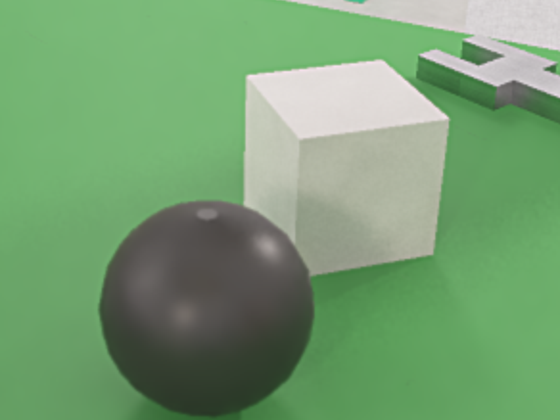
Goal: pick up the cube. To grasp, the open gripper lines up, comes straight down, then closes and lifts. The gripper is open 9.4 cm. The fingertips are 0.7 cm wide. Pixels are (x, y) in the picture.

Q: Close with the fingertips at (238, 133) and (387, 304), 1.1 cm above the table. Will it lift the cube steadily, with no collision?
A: Yes
